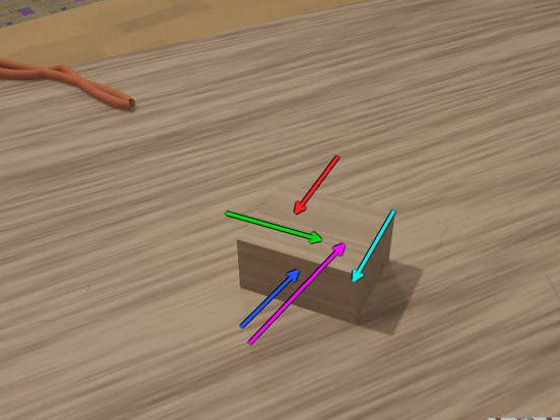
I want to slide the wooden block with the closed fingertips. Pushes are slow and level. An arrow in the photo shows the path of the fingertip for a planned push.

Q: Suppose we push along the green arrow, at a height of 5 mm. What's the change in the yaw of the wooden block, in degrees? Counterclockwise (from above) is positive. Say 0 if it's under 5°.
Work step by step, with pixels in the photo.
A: The push goes from (226, 213) to (319, 239).
In the photo, it goes mostly right.
The center of mass is at (316, 250). Projected to the push's height, it's at (316, 259).
The push's line passes above the center of mass.
Pushing right, above the center of mass, turns it clockwise.
Answer: -34
